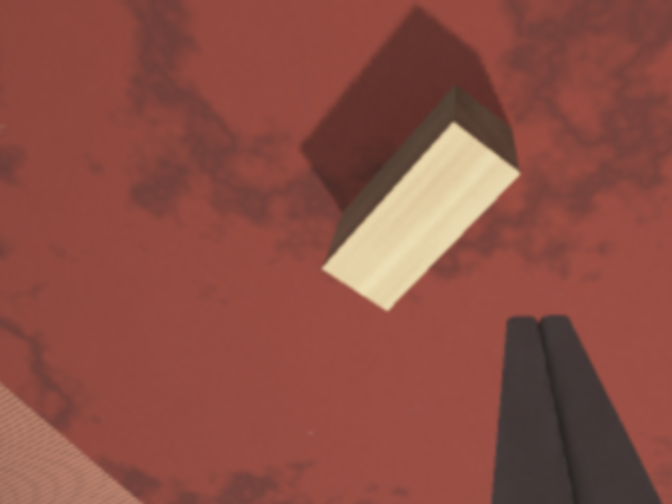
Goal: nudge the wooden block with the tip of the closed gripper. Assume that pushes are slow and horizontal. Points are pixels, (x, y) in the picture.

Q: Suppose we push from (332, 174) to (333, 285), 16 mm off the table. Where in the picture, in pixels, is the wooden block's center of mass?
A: (421, 195)

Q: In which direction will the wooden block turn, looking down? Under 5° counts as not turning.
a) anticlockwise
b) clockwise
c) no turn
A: a
